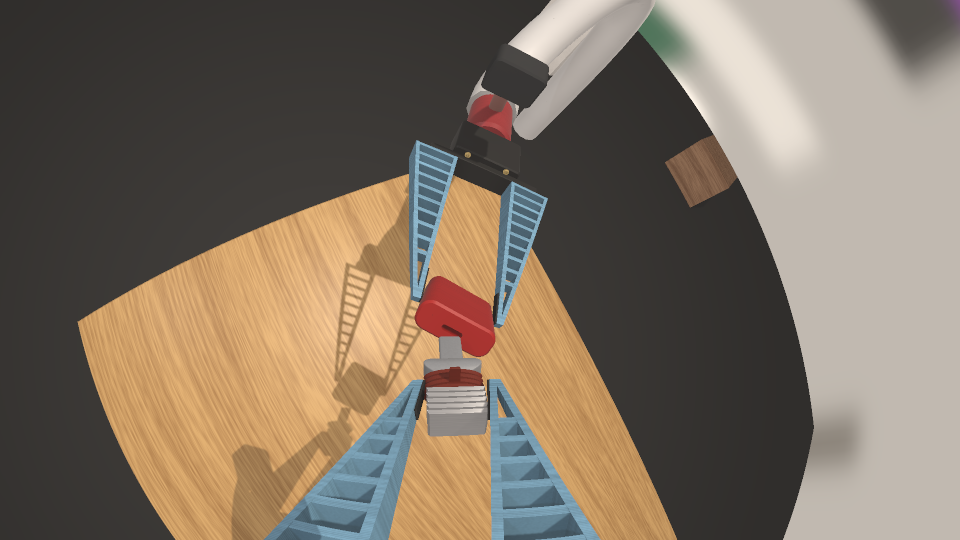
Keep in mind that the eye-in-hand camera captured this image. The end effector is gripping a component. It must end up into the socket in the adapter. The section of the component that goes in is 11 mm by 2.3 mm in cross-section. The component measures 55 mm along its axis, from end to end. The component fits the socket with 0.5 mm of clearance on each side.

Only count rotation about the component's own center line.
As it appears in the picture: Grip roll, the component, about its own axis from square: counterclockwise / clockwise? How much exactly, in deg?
7 degrees clockwise

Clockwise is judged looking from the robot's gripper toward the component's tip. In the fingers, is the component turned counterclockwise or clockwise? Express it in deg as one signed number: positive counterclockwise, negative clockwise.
-7

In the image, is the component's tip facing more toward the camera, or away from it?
Away
